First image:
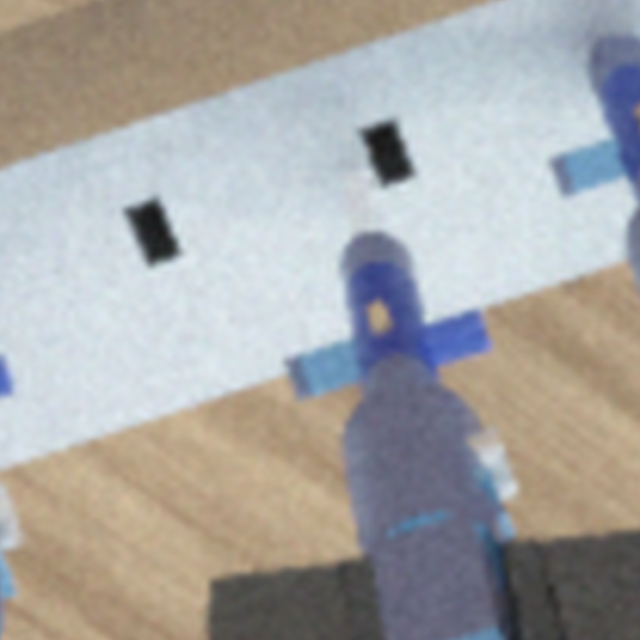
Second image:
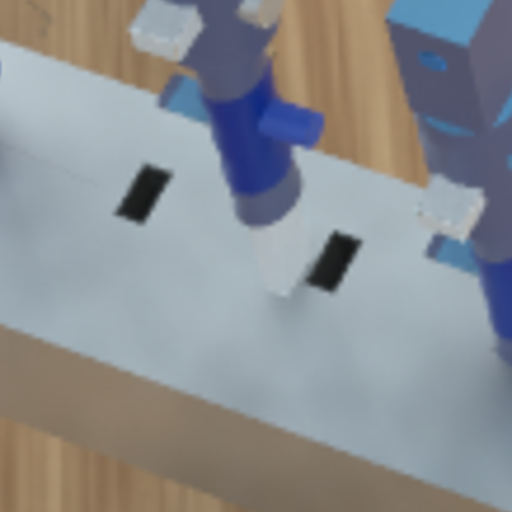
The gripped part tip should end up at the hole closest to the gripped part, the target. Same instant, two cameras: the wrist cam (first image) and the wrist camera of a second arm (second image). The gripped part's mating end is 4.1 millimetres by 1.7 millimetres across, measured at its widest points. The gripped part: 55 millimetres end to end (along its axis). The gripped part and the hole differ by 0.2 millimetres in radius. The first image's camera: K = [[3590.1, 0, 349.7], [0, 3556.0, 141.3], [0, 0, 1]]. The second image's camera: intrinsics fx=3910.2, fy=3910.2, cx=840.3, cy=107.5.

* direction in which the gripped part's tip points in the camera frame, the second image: [0.04, 0.58, 0.81]
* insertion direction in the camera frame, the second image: [0.04, 0.52, 0.85]
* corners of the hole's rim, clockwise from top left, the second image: [334, 232], [360, 241], [333, 291], [306, 281]
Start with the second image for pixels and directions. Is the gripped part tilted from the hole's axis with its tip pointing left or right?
left
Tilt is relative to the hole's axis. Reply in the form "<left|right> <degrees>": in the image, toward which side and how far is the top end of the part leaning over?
right 2
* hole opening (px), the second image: [333, 261]
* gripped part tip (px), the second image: [290, 273]
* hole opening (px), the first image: [388, 153]
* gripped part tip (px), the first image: [362, 194]
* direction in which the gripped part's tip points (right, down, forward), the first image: [-0.09, -0.45, 0.89]
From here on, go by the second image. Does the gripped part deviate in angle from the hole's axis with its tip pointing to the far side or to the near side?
near side
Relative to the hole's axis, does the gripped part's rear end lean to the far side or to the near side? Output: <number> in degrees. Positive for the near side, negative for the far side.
-3
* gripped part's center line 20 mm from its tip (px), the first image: [393, 348]
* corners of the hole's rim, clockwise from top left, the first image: [361, 130], [393, 119], [414, 175], [382, 186]
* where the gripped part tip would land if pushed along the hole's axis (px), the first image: [361, 192]
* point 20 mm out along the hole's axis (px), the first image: [433, 319]
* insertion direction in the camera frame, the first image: [-0.13, -0.49, 0.86]
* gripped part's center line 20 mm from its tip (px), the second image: [246, 115]
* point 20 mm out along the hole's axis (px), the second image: [289, 119]
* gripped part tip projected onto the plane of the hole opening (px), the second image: [290, 275]
